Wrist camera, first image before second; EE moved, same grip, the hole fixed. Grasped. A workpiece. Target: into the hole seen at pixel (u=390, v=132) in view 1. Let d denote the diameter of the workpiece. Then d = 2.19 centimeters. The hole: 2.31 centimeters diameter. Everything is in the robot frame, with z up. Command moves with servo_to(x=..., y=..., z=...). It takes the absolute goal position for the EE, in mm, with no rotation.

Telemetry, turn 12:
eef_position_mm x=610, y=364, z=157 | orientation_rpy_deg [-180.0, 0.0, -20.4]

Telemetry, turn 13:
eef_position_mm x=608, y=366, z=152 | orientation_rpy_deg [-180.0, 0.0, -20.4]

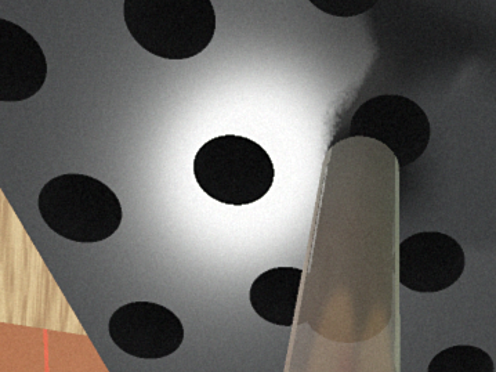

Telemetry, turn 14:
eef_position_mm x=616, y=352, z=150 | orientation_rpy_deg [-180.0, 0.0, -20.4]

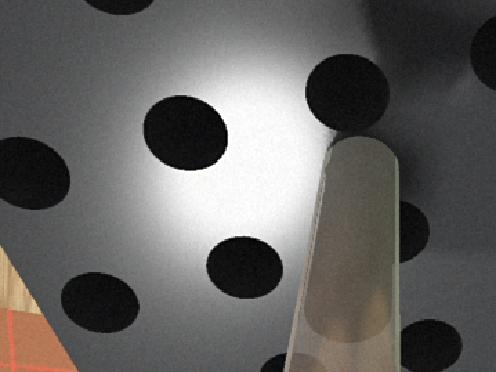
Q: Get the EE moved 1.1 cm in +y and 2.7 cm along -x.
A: servo_to(x=589, y=363, z=150)
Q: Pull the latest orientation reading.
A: [-180.0, 0.0, -20.4]
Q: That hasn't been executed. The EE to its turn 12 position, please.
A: servo_to(x=610, y=364, z=157)
